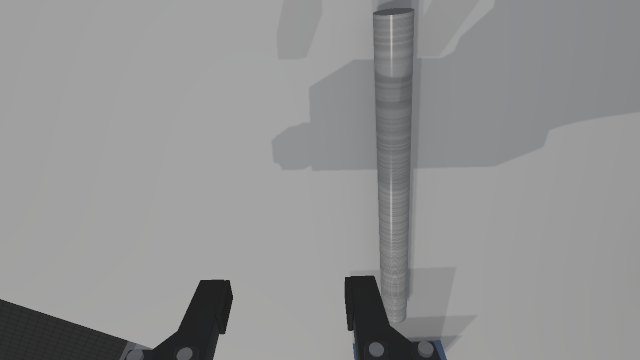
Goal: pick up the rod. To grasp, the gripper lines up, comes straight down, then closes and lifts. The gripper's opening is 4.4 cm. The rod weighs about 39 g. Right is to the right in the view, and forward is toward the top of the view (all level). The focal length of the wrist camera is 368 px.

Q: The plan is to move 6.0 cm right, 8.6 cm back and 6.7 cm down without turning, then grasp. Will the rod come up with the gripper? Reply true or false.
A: true
